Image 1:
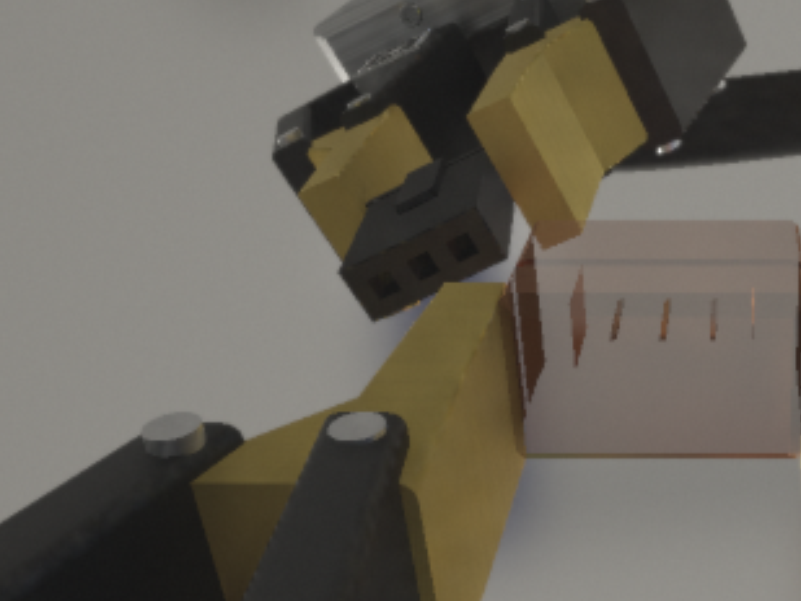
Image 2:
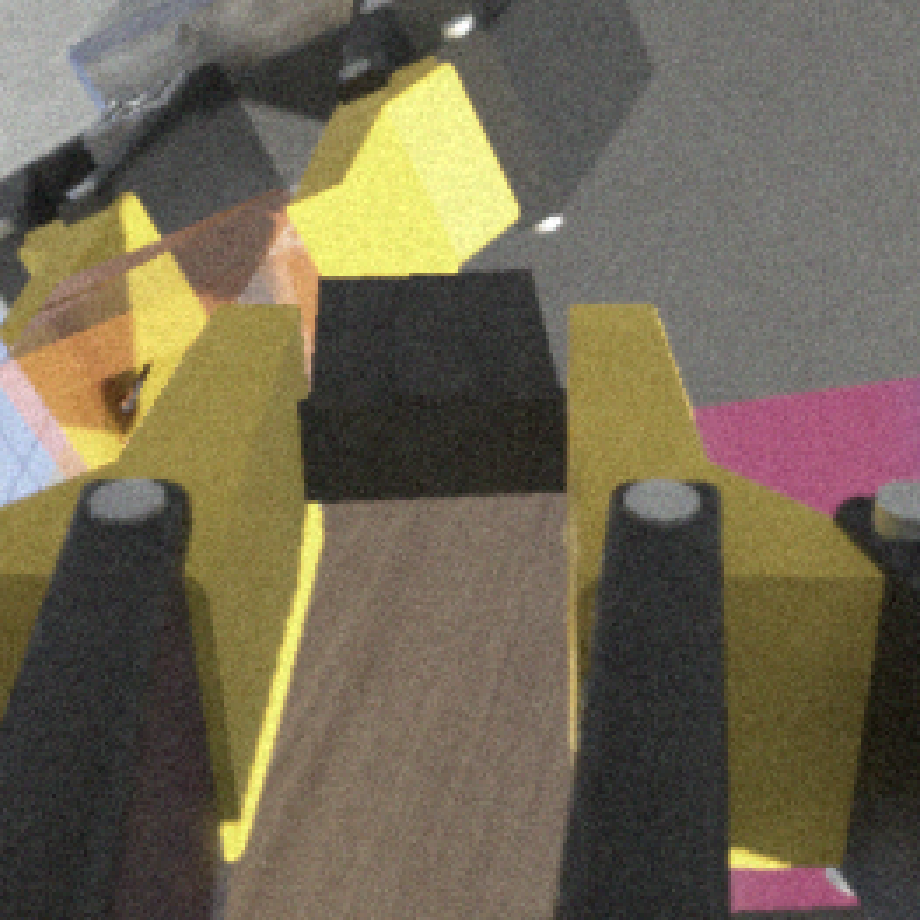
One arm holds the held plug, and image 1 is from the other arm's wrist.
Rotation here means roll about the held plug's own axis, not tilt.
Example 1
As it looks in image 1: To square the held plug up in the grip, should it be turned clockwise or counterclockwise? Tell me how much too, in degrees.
0°

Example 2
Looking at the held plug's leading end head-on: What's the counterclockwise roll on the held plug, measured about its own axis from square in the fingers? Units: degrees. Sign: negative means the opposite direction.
0

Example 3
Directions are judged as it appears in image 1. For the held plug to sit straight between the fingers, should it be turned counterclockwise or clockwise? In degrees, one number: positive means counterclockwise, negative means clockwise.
0

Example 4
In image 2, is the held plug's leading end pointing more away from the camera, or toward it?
Away

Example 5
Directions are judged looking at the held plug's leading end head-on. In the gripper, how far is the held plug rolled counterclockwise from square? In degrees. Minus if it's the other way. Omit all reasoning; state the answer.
0
